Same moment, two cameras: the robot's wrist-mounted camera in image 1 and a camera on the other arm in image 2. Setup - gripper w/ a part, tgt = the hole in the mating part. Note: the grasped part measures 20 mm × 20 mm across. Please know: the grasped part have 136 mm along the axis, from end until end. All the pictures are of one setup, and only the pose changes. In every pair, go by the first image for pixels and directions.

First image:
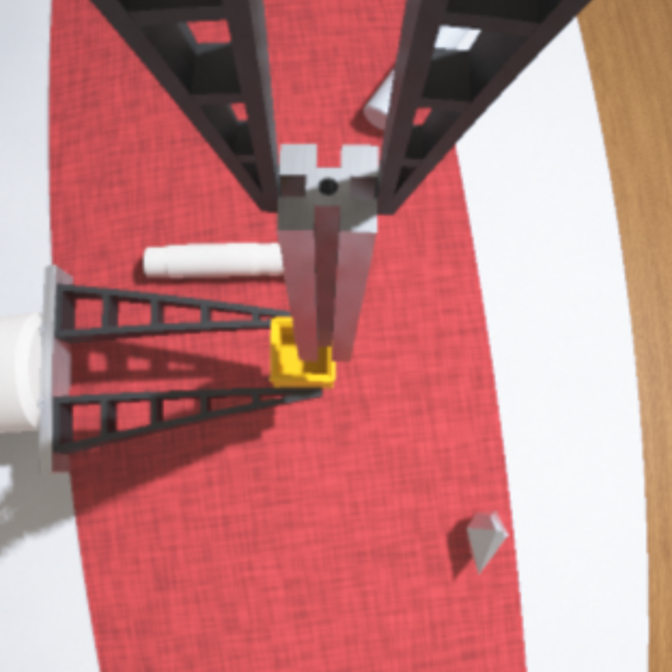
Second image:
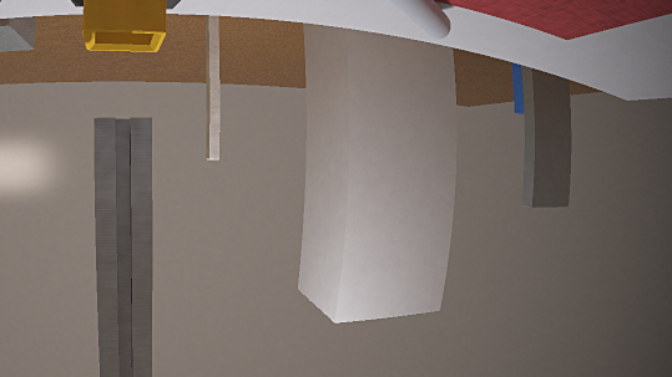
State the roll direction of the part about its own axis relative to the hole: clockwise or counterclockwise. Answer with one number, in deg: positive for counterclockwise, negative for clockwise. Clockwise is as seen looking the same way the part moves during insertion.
-1
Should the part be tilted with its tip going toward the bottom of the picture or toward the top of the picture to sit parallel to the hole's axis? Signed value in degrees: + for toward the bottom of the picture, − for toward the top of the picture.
-2
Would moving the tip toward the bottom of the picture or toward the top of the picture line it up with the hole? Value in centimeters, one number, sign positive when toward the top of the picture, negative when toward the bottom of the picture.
-0.04
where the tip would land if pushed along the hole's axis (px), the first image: (324, 348)

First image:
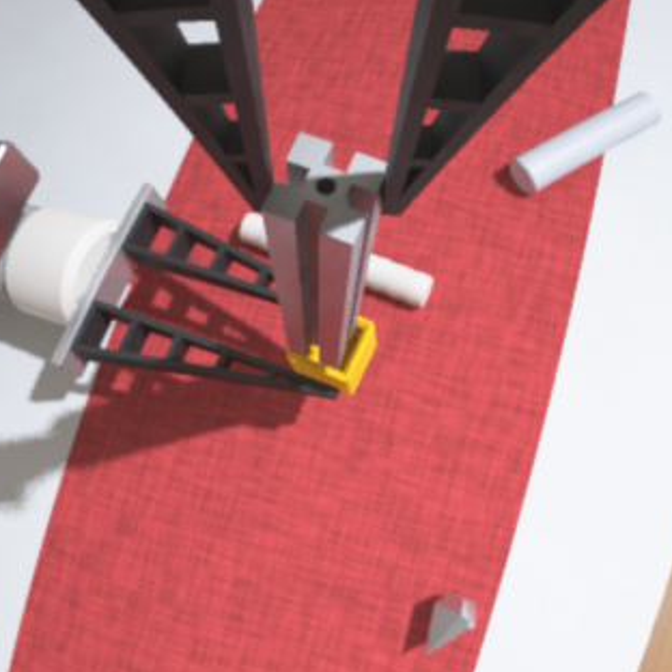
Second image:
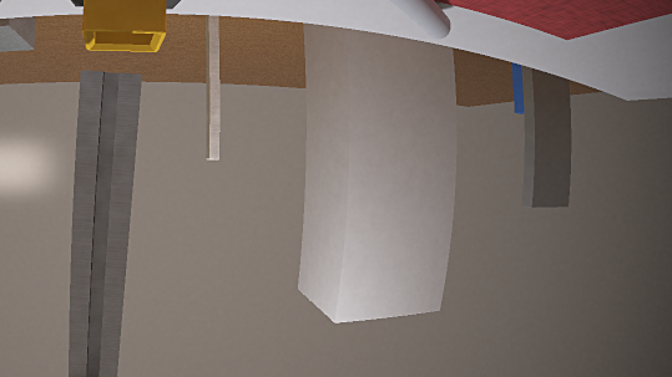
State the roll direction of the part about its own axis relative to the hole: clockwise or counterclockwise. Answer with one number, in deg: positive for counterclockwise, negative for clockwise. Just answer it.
2
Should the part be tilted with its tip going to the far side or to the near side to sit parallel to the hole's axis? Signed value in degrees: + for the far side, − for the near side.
-8
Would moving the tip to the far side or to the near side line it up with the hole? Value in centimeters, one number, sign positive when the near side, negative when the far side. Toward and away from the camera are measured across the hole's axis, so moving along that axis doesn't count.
-0.23
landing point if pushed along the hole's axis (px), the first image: (326, 346)

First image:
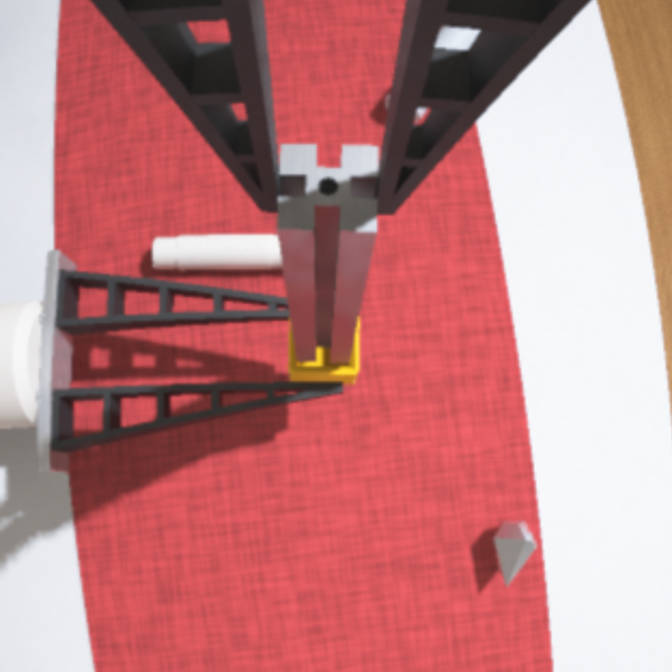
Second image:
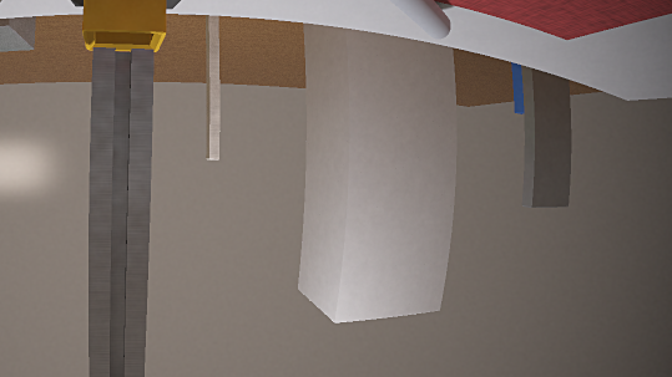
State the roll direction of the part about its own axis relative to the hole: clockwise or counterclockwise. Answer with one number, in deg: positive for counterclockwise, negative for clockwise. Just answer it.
0
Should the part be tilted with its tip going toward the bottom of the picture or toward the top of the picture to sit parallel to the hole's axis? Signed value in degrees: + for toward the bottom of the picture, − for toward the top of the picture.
0
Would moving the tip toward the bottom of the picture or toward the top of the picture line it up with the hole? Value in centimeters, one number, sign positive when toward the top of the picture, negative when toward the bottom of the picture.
0.00
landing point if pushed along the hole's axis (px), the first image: (323, 339)

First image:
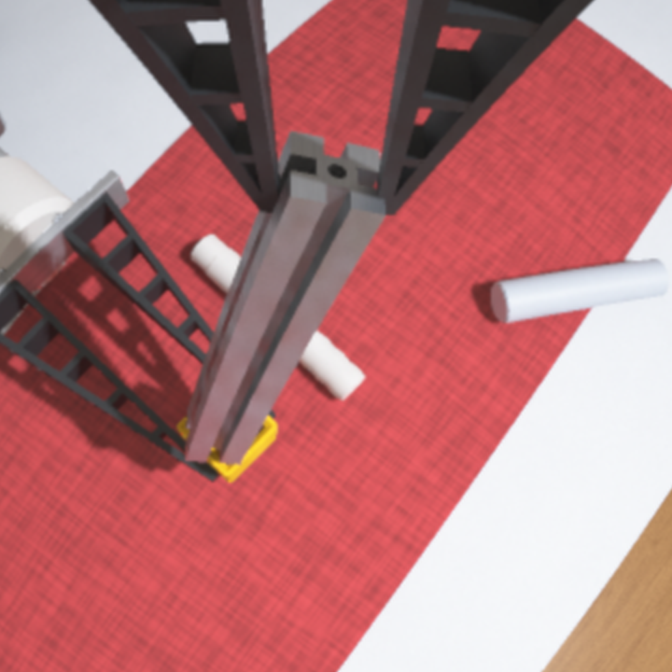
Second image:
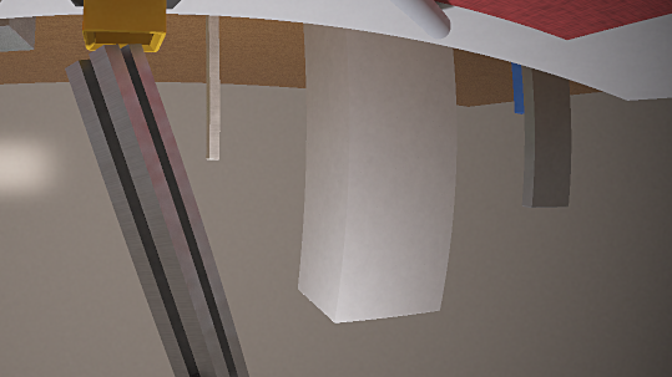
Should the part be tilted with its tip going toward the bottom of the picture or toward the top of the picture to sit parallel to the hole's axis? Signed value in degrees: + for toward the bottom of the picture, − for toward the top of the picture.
-15
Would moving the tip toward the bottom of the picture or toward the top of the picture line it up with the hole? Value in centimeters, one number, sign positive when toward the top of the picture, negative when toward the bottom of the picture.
0.51
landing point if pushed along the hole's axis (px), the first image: (214, 439)

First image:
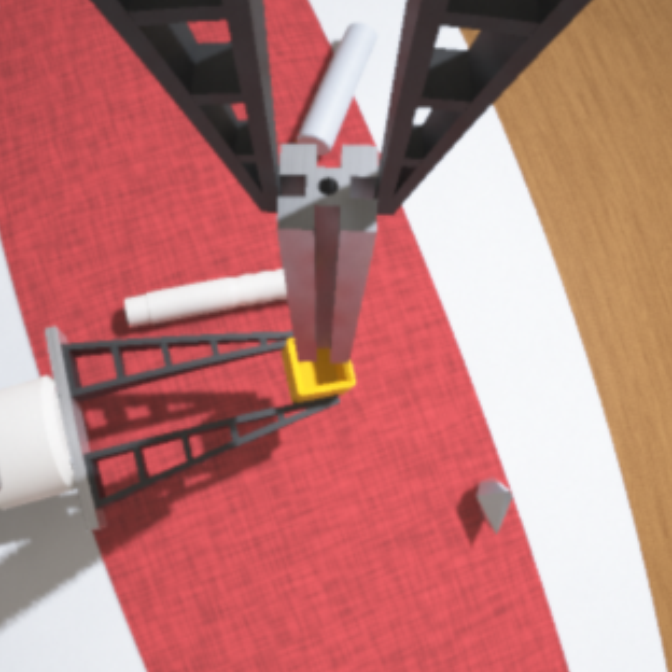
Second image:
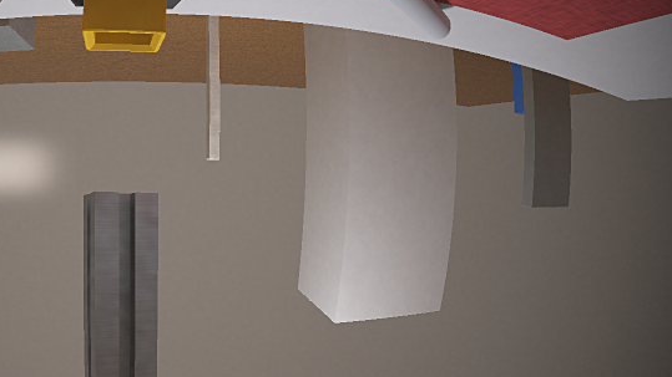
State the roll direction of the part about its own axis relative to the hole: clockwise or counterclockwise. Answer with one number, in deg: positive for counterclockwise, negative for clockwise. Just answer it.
-13
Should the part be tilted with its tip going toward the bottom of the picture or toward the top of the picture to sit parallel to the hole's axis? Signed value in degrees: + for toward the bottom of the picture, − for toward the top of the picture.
1
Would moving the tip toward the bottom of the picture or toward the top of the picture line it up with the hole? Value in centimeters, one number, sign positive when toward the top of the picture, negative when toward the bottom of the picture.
0.21
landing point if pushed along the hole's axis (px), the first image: (304, 365)

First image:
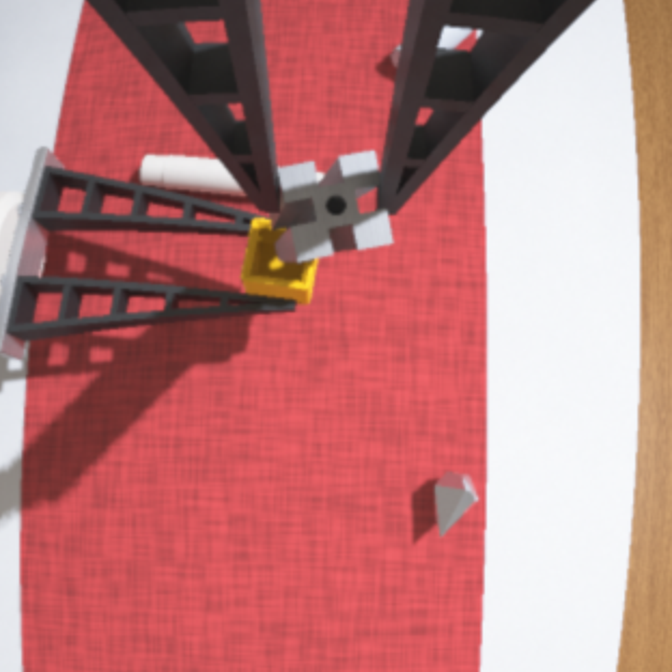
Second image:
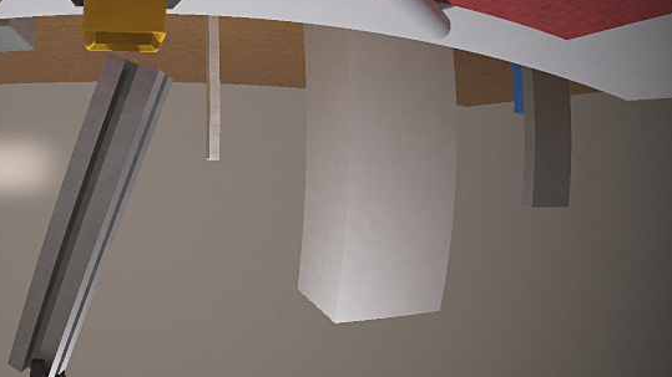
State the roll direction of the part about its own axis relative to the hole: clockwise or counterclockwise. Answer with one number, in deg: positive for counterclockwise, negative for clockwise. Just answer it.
22
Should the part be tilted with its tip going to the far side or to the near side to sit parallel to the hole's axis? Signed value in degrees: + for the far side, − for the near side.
-20
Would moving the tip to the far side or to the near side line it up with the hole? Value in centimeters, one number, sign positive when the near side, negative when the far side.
0.52
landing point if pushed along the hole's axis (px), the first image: (299, 238)
